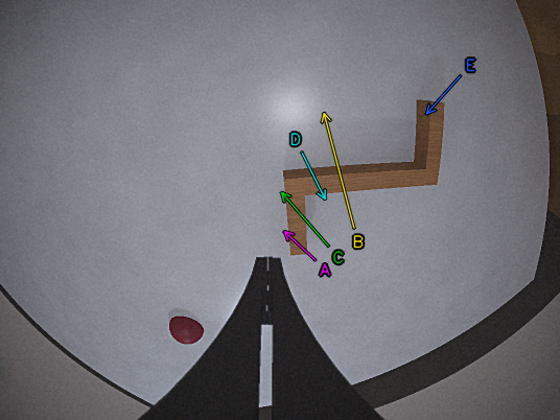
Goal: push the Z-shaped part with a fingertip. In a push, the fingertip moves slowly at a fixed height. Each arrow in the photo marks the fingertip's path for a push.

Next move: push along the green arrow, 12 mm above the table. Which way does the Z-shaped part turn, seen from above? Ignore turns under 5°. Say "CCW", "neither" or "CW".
CW
